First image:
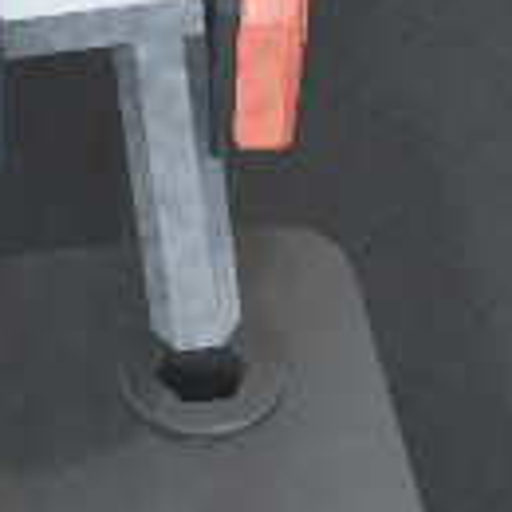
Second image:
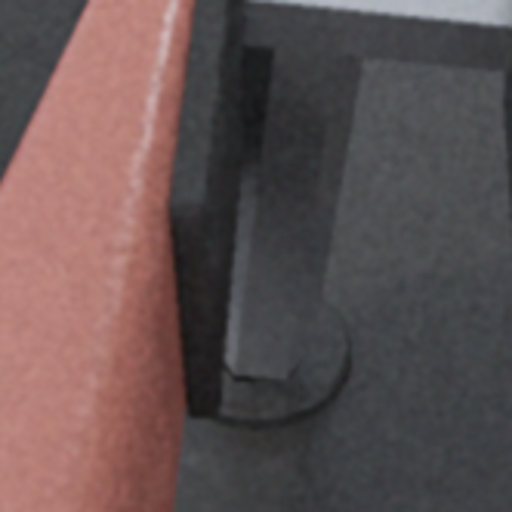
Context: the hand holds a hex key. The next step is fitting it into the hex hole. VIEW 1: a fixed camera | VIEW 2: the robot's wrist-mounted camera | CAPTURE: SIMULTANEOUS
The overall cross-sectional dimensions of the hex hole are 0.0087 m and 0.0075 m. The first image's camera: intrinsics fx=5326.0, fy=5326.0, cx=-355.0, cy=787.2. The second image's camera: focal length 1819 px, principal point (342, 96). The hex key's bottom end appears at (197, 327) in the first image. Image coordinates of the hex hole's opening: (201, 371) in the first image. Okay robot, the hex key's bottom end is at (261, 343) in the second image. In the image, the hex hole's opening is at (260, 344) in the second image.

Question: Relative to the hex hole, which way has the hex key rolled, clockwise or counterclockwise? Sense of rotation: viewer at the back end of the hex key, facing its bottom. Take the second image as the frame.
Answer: Clockwise
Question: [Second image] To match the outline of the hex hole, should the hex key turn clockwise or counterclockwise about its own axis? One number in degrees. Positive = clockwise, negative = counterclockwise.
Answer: -7
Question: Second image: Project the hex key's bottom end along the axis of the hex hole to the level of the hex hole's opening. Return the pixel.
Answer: (263, 369)
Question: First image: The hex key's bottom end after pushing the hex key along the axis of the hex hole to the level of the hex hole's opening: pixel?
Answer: (196, 350)
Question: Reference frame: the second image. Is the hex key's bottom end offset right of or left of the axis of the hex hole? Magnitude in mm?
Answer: 0.1 mm right
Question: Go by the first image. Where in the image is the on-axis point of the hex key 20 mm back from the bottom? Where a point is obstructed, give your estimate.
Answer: (174, 155)
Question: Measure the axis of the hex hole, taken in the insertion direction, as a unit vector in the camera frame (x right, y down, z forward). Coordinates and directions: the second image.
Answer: [0.00, 0.76, 0.65]
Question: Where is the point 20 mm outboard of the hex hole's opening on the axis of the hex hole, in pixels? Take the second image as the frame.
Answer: (251, 161)
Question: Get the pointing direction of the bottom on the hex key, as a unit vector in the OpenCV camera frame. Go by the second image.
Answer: [-0.12, 0.70, 0.71]
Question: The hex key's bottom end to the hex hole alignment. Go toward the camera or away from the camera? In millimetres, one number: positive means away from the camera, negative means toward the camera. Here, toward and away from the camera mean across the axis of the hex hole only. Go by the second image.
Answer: 2.6
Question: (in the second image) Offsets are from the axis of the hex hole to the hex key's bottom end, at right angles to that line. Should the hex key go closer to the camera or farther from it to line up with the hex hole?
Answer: Farther
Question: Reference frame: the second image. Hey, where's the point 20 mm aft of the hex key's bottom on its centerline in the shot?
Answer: (286, 174)
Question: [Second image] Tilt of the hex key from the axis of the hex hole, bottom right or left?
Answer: Left
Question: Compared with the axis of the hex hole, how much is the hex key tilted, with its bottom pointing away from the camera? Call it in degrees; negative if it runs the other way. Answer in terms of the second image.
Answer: 6
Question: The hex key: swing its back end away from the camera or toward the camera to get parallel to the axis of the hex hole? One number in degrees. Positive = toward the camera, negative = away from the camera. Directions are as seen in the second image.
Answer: -6
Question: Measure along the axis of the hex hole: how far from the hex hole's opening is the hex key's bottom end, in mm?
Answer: 3.0 mm
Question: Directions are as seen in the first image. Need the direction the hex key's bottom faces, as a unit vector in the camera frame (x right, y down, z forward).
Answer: [0.17, 0.70, 0.70]
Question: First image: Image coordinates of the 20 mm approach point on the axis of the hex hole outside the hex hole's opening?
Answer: (208, 211)
